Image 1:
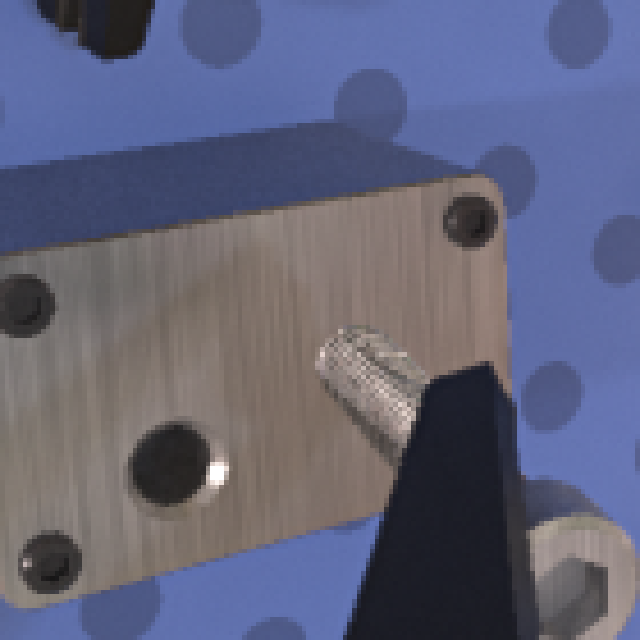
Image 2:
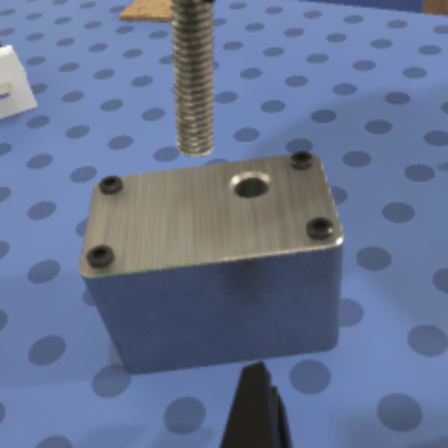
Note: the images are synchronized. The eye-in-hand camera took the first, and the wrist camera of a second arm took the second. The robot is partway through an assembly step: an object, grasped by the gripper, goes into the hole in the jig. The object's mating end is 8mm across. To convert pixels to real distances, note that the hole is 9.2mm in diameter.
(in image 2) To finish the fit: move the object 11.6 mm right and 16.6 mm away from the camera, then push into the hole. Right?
No. Tilt the object's tail end 9° left and 3° towards the camera, pivoting on its leading end. Then make that move, and guide it straight in.
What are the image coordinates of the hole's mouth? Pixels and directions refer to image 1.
[176, 469]
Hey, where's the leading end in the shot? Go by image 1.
[354, 360]
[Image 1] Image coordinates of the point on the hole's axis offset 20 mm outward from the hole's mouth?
[247, 535]
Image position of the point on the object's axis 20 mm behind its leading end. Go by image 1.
[425, 439]
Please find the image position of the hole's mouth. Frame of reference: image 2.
[250, 184]
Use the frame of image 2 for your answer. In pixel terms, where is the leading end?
[195, 148]
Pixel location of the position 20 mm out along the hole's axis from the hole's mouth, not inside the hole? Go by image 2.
[242, 116]
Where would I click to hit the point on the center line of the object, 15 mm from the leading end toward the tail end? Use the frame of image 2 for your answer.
[193, 78]
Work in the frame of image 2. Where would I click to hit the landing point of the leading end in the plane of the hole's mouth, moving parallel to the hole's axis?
[211, 231]
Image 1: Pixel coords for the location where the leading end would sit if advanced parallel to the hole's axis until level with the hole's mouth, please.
[259, 302]
